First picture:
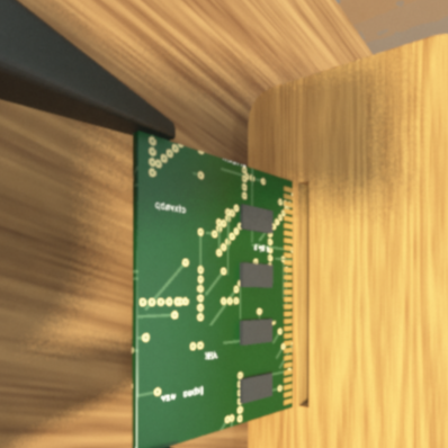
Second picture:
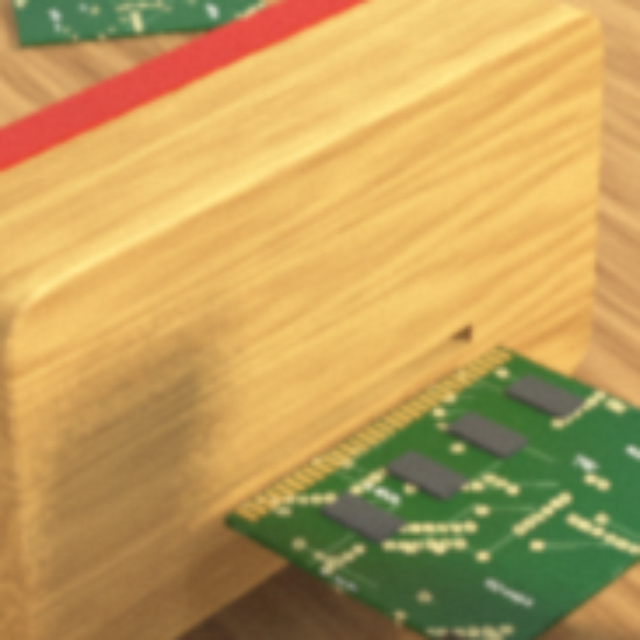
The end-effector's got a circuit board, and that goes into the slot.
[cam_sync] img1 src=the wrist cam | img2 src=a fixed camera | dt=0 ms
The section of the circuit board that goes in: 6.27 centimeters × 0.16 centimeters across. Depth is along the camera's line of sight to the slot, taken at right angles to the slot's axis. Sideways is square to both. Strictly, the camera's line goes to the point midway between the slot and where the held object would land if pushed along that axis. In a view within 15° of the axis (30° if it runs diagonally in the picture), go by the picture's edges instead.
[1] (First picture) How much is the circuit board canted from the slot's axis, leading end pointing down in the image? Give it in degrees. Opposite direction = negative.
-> 0
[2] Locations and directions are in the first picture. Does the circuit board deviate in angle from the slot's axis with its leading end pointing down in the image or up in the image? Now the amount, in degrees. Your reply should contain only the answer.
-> 0°
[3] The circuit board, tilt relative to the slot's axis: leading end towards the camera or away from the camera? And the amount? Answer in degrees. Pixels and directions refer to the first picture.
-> 0°
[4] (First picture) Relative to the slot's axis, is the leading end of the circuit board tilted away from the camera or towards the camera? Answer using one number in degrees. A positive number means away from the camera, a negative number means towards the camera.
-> 0
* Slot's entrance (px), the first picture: (303, 294)
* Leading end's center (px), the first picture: (290, 294)
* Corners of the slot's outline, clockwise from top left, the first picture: (298, 182), (309, 180), (309, 407), (298, 405)
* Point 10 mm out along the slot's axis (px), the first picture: (281, 294)
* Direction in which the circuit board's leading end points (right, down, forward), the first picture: [0.56, 0.00, 0.83]
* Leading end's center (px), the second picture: (367, 430)
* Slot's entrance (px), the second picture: (337, 415)
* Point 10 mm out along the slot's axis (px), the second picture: (386, 440)
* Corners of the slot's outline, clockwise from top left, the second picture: (187, 496), (472, 322), (471, 342), (188, 518)
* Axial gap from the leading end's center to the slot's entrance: 6.2 mm
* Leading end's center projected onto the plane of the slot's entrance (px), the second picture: (337, 415)
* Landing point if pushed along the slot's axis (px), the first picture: (303, 294)
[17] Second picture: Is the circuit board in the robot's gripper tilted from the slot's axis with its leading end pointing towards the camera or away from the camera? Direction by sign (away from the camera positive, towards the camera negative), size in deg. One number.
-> 0
